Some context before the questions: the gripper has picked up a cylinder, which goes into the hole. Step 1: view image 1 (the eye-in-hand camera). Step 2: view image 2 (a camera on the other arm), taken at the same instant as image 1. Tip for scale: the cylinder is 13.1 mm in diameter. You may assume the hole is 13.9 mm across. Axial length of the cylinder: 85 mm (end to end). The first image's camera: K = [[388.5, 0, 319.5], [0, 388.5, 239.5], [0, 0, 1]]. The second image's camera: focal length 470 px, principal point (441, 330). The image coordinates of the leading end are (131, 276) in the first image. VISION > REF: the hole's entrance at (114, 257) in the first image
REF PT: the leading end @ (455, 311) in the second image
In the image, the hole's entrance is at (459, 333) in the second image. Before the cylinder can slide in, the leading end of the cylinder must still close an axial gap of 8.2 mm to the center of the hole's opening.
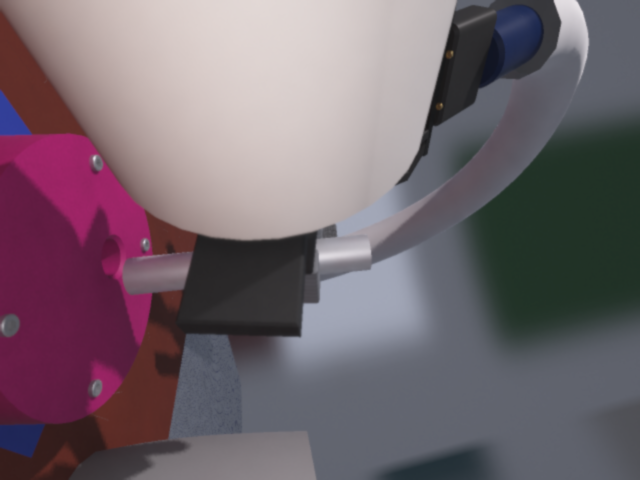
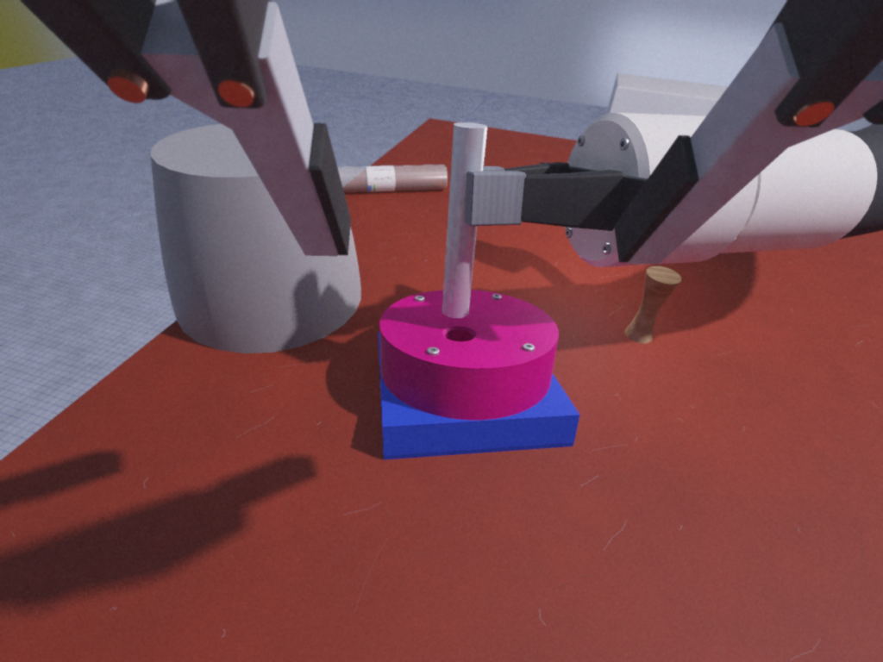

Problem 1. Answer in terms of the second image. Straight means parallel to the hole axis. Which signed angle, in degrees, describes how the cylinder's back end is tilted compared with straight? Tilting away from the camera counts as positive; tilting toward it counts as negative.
-5°

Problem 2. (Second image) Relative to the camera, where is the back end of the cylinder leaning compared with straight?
Toward the camera

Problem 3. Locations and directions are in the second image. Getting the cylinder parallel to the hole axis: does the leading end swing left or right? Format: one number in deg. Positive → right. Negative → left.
+1

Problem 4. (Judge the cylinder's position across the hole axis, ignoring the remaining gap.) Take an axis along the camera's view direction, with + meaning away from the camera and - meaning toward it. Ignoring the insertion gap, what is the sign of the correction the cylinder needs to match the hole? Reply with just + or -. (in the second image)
-

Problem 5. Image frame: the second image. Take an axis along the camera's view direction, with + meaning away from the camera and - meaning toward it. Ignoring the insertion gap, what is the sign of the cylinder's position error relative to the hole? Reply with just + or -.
+
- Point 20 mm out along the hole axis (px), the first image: (168, 255)
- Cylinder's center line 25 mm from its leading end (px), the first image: (202, 269)
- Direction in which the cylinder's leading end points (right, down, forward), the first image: [-0.99, 0.10, -0.04]
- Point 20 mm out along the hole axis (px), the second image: (461, 295)
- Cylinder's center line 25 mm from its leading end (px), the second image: (459, 264)
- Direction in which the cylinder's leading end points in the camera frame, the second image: [-0.05, 0.85, 0.53]
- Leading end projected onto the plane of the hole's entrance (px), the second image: (454, 326)
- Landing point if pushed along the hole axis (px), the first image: (108, 277)

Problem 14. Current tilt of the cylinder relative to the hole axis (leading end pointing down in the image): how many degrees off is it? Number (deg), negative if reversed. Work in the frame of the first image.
+4

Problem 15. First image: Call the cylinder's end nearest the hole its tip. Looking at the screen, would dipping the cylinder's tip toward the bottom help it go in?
No
